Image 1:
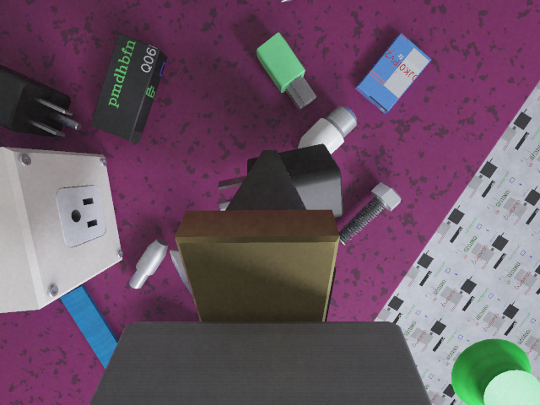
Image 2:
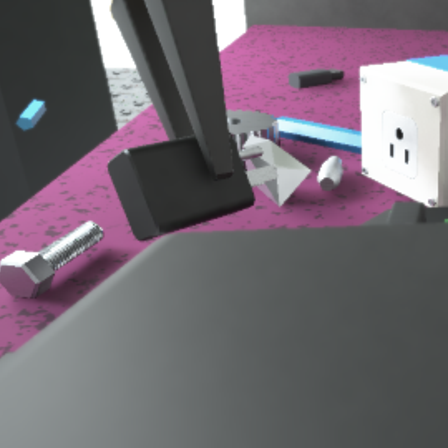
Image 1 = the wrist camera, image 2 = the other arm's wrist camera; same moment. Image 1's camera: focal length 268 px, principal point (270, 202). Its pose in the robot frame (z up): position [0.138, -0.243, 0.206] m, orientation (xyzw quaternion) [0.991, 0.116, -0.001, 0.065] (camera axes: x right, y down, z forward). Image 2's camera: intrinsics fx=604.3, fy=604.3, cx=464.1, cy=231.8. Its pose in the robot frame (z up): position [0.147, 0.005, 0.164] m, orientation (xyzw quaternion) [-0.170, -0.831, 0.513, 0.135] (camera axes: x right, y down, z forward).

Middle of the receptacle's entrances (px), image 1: (84, 214)
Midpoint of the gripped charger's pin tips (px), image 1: (221, 200)
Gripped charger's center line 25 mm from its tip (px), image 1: (268, 191)
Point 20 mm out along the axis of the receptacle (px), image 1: (119, 210)
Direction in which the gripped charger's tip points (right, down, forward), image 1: [-0.98, 0.20, 0.04]
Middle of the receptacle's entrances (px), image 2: (399, 144)
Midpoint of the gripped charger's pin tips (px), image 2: (265, 163)
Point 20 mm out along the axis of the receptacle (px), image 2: (368, 151)
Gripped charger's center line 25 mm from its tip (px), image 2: (213, 176)
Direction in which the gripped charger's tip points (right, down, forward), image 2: [0.65, -0.30, 0.70]
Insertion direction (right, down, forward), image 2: [0.72, -0.27, 0.64]
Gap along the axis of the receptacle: 77 mm
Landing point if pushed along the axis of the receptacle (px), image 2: (399, 134)
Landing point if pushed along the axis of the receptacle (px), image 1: (76, 215)
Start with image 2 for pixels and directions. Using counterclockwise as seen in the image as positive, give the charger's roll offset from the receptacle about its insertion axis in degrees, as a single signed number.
28
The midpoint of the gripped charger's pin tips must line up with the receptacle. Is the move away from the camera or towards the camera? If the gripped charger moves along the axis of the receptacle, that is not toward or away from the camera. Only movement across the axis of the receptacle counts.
Away
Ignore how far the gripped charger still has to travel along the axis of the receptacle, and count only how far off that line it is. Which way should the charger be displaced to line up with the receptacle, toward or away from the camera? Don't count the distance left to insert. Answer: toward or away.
away
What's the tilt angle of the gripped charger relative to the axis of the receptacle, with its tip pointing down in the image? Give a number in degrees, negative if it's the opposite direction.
-2
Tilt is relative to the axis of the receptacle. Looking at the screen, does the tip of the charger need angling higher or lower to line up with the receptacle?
Lower
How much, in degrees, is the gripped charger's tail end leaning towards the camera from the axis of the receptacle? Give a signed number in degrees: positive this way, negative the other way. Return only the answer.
5
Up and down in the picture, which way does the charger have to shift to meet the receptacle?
Down
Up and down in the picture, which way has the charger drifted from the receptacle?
Up
